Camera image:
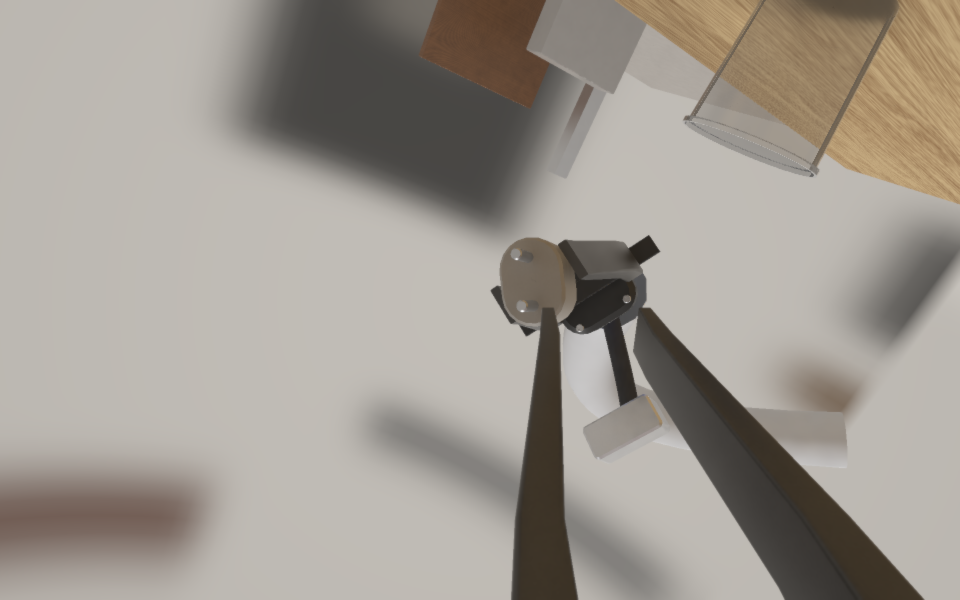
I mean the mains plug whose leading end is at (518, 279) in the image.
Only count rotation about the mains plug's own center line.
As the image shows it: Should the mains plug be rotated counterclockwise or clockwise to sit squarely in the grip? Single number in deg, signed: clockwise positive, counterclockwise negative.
-26
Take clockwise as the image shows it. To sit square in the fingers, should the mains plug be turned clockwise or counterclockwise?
counterclockwise
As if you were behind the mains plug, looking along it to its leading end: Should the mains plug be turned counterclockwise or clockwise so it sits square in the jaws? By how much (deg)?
clockwise, 26°
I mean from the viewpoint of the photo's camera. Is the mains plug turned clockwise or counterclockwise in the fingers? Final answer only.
clockwise
